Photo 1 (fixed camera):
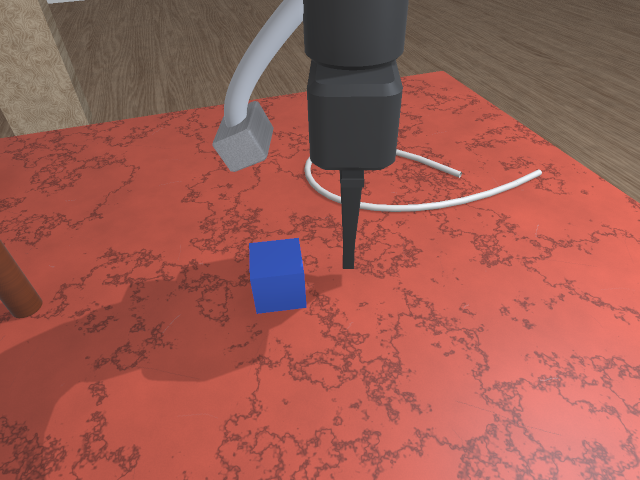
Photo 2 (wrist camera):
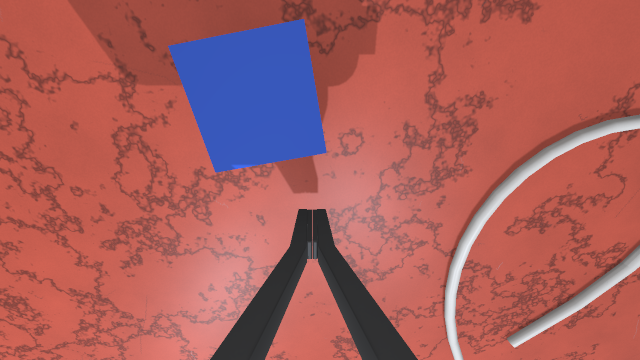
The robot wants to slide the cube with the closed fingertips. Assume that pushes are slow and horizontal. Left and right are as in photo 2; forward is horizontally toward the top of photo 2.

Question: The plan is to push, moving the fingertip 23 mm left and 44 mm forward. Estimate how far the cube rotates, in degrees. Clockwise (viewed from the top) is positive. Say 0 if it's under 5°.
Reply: 15

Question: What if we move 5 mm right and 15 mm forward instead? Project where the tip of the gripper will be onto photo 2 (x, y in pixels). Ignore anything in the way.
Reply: [322, 189]

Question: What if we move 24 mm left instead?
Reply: [263, 217]
